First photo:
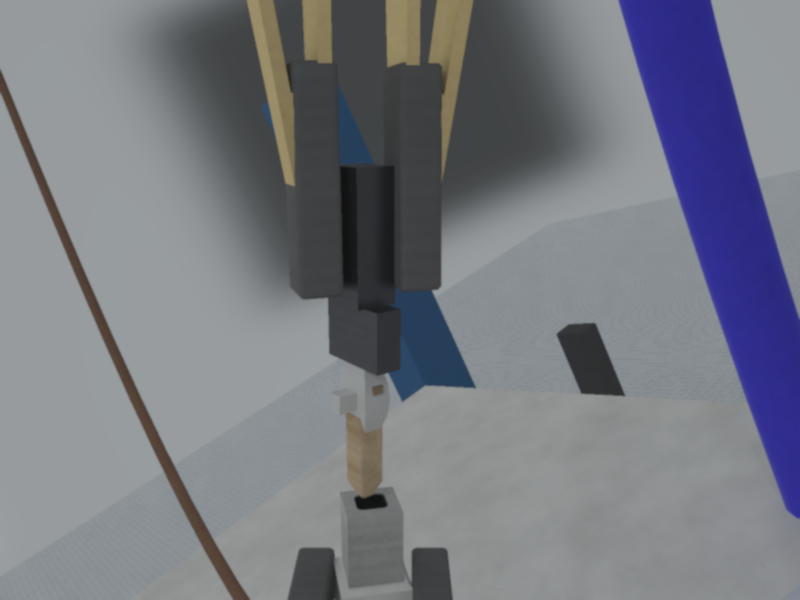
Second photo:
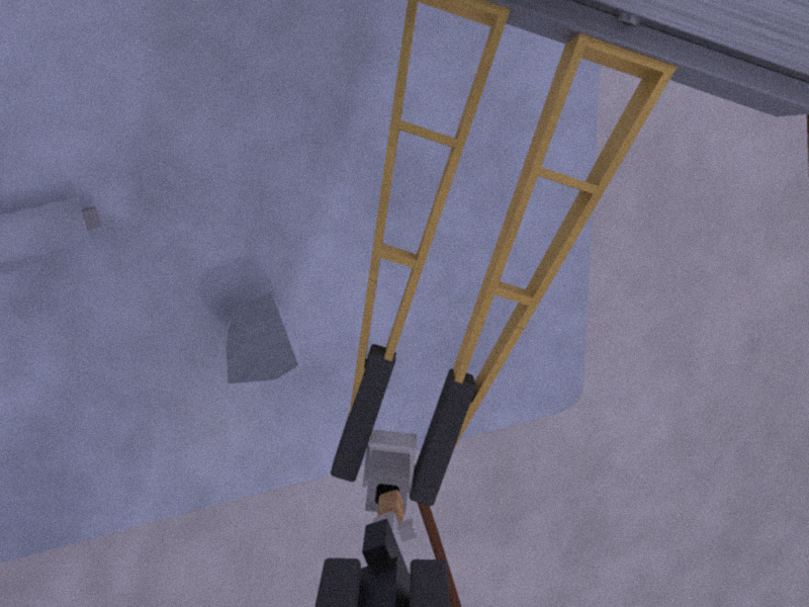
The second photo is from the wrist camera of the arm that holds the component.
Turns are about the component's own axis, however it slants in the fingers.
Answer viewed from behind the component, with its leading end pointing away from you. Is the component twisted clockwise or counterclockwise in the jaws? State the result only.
Counterclockwise
